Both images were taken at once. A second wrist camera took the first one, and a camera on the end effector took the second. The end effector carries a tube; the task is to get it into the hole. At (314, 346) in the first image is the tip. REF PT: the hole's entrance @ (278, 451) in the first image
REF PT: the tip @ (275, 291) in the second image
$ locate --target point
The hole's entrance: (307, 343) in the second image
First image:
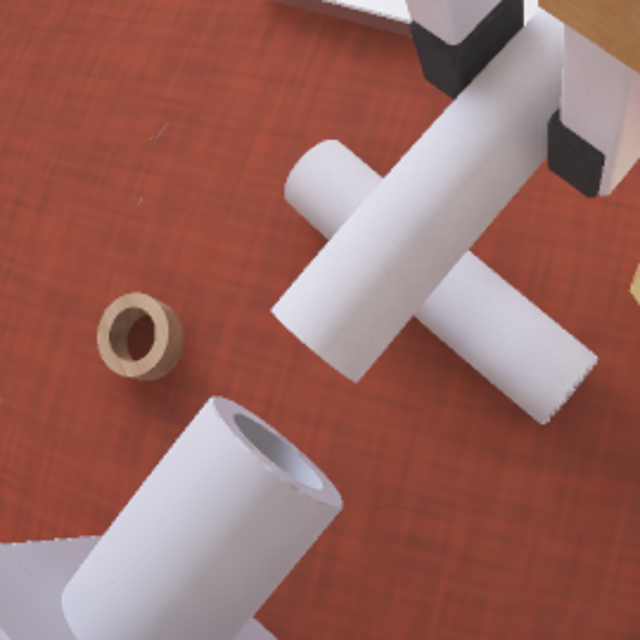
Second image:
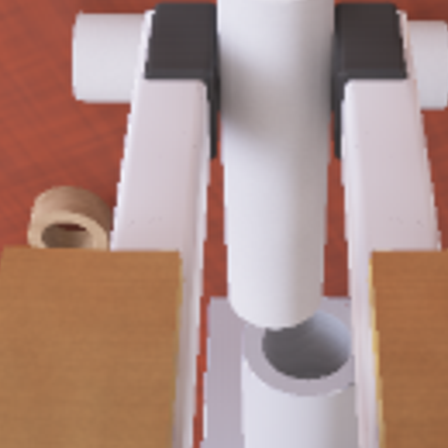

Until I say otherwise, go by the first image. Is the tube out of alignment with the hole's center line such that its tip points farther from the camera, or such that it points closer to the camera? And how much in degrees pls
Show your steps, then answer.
Tip at (314, 346)
50 mm back along its center line: (522, 104)
If it were straight, that would be at (522, 104)
The difference has a component of 0.0 px closer to the camera
At about 2.05 px/mm, that's 0.0 / 2.05 = 0.0 mm
Its back end leans asin(0.0 / 50) = 0° that way
Answer: 0°
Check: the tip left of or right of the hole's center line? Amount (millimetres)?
Left, 5.7 mm
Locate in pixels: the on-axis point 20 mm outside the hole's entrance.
(361, 349)
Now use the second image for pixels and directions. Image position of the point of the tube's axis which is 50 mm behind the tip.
(275, 79)
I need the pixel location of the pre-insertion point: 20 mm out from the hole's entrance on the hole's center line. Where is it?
(309, 276)
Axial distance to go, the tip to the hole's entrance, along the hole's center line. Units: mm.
15.7 mm
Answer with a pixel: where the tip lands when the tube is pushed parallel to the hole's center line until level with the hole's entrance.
(275, 344)
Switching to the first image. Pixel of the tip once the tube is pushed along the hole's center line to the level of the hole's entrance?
(250, 424)
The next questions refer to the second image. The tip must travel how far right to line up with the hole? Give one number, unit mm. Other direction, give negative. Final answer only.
6.0
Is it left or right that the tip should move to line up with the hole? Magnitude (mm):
Right, 6.0 mm
